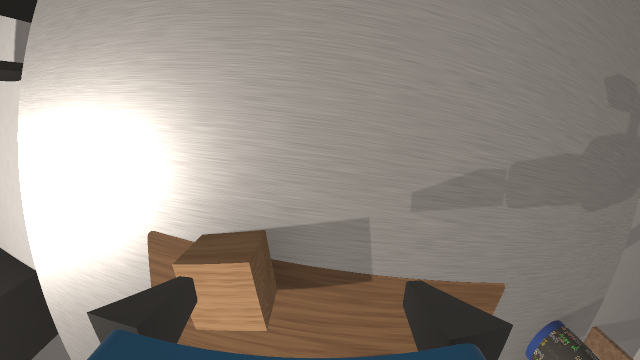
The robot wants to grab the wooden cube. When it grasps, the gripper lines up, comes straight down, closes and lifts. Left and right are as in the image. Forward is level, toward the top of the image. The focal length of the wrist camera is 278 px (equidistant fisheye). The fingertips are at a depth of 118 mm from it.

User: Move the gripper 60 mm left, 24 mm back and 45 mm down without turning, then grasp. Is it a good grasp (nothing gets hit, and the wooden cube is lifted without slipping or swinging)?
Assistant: Yes

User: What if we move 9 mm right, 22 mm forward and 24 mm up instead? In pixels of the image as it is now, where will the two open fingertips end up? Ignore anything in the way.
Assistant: (182, 277) and (451, 277)

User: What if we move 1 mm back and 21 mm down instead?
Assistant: (209, 270) and (393, 273)

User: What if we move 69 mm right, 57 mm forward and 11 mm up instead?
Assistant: (345, 175) and (554, 177)

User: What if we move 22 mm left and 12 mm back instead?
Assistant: (162, 303) and (355, 316)
